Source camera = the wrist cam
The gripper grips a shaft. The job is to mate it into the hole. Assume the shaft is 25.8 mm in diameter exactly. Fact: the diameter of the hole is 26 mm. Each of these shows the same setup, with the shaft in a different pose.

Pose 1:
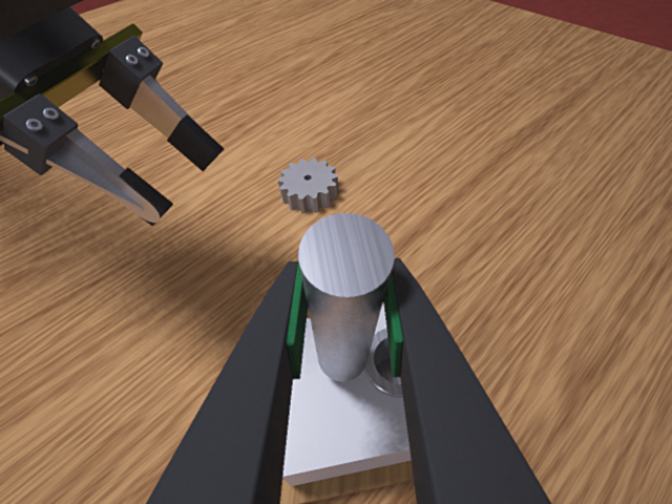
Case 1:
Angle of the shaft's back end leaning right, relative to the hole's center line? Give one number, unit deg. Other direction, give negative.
3
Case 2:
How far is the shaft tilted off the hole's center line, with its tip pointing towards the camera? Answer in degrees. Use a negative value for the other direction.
-7
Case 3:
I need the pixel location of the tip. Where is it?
[342, 355]

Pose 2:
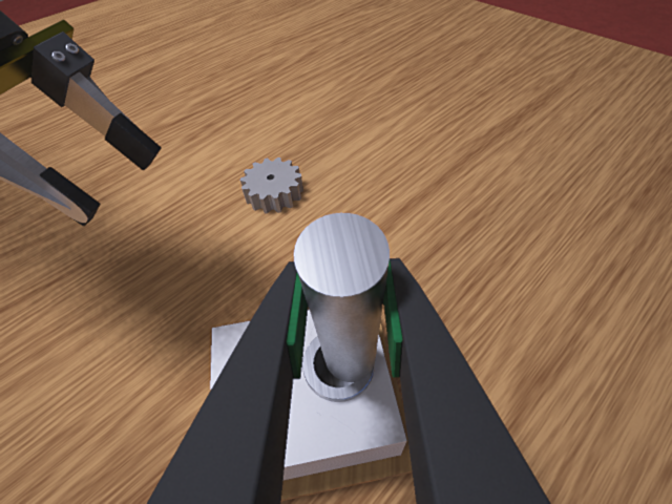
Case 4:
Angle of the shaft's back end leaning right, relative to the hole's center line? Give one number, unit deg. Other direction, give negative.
-1
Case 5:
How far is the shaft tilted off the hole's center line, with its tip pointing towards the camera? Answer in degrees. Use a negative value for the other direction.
-7
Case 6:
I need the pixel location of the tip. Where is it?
[350, 355]

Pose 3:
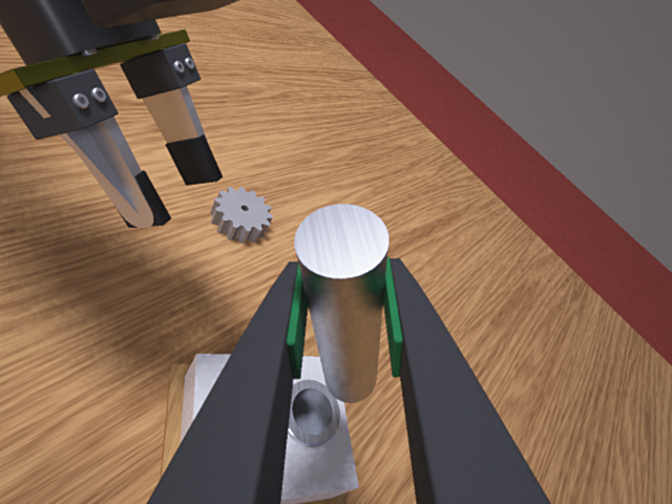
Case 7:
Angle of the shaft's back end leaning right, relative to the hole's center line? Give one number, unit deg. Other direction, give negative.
-30
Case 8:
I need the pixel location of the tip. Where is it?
[350, 375]

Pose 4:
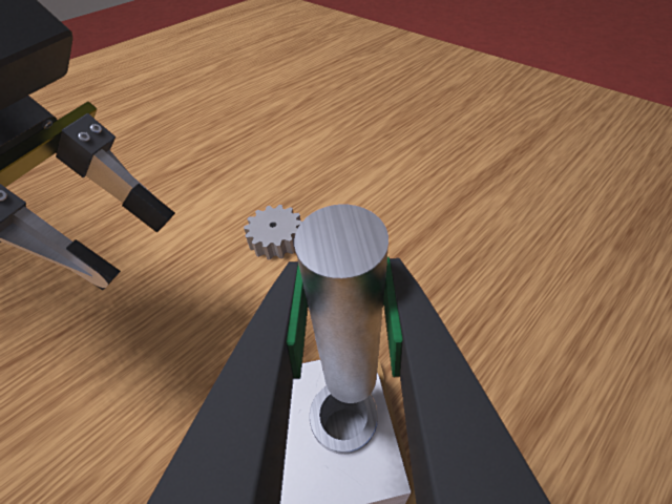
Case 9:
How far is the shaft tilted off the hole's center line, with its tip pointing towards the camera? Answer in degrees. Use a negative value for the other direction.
-3
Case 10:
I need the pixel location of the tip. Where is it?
[350, 375]

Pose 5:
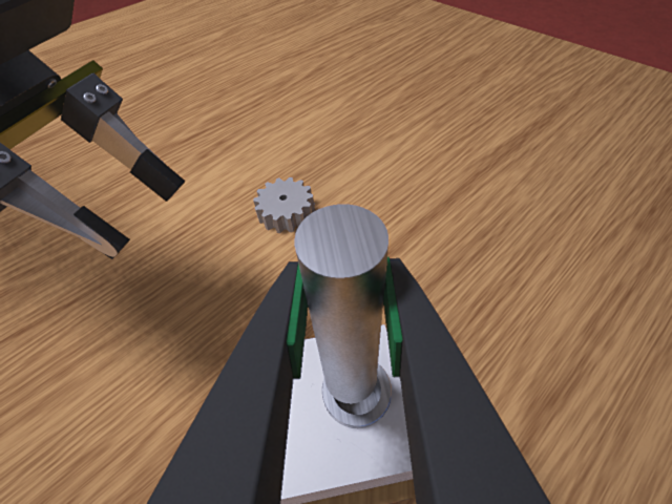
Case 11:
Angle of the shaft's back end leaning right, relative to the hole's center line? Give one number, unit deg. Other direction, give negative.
0
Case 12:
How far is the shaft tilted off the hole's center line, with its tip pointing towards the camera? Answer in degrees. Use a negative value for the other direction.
0
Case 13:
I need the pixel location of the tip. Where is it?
[350, 376]

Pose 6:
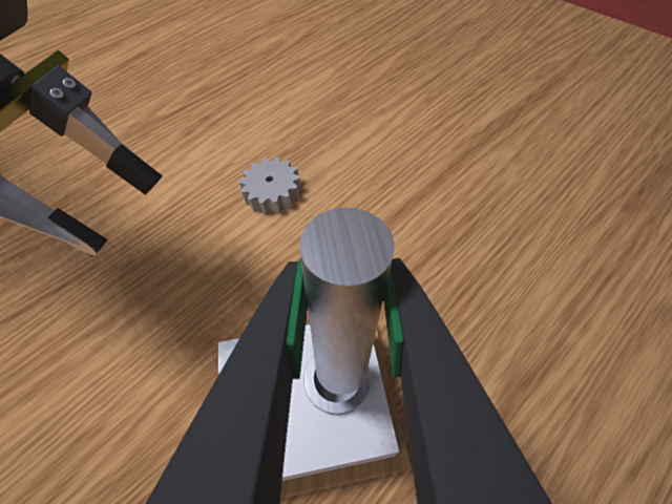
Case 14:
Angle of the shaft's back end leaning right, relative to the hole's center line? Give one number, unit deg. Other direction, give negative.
3
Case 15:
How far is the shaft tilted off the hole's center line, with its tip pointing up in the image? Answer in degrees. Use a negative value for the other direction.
-3
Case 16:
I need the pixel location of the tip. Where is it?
[341, 367]
